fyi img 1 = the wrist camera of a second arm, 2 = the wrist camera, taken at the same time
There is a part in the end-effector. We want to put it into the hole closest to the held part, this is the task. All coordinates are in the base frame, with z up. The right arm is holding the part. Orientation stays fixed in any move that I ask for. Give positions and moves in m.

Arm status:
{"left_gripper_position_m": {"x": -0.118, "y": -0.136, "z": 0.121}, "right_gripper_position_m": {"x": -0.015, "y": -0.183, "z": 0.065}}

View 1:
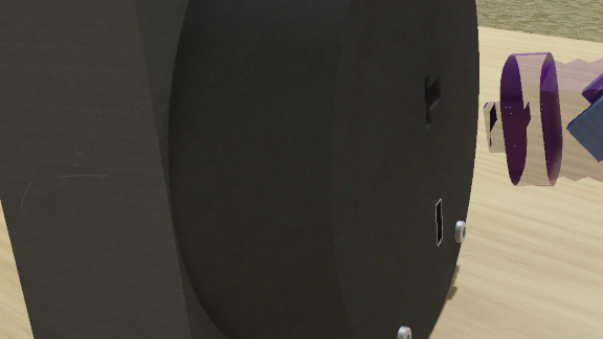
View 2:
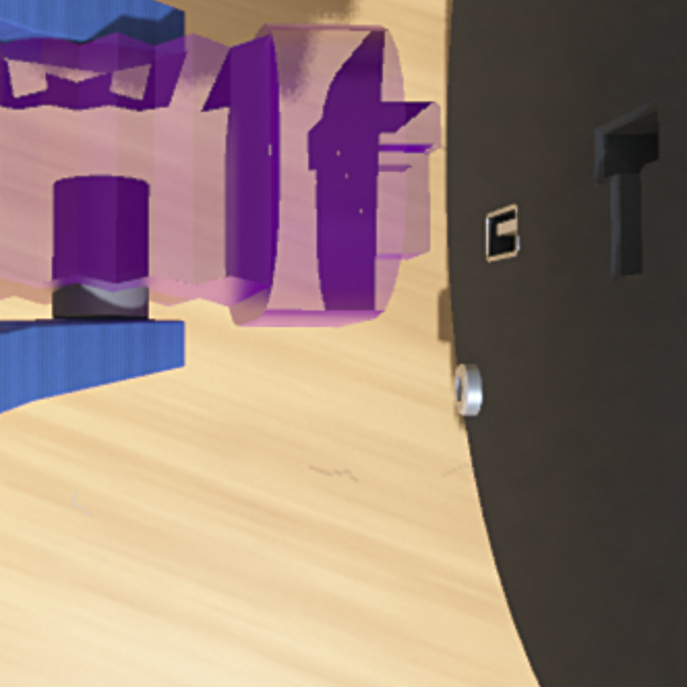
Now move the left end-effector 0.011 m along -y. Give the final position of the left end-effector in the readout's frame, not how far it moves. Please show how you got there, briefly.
Now at {"x": -0.118, "y": -0.136, "z": 0.121}
Move by {"x": 0.000, "y": -0.011, "z": 0.000}
x: -0.118 + 0.000 = -0.118
y: -0.136 - 0.011 = -0.147
z: 0.121 + 0.000 = 0.121
Answer: {"x": -0.118, "y": -0.147, "z": 0.121}
